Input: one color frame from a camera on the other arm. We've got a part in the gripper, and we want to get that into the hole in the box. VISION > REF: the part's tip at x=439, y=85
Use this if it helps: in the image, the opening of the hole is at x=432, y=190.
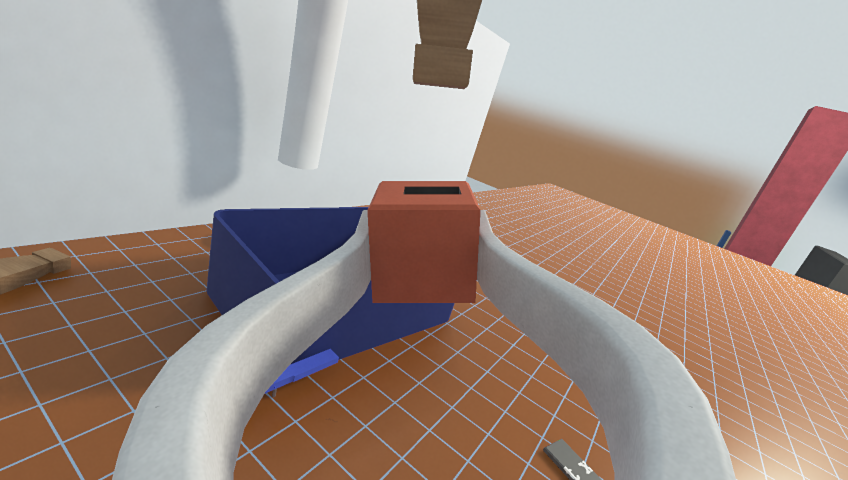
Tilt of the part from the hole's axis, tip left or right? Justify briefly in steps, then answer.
Tip at x=439, y=85
10 mm back along its center line: x=443, y=46
If it were straight, that would be at x=440, y=46
The difference has a component of 3.4 px right
At about 3.65 px/mm, that's 3.4 / 3.65 = 0.9 mm
Its rear end leans asin(0.9 / 10) = 5° that way, so its tip points left
Final answer: Left
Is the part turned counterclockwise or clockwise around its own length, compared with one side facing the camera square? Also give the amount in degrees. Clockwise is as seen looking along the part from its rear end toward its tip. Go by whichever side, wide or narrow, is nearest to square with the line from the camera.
Counterclockwise, 2 deg
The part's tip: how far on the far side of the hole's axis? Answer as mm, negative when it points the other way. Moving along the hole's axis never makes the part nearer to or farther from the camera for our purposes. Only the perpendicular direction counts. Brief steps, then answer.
Tip at x=439, y=85, hole at x=432, y=190
Gap along the axis ≈ 30.6 mm
Pushed straight in, it lands at x=438, y=191
Its miss has a component of 0.9 px toward the camera
Scale that way ≈ 0.82 px/mm
Offset = 0.9 / 0.82 = 1.1 mm
Final answer: -1.1
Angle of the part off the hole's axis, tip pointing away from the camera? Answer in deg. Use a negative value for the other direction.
-6
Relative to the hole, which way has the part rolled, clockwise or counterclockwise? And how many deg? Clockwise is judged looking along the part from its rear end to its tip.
Counterclockwise, 1 deg
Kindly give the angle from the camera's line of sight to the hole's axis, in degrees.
75 deg
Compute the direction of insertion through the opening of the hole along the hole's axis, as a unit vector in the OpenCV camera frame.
[0.00, 0.93, 0.37]
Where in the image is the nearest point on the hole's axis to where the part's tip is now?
x=433, y=85
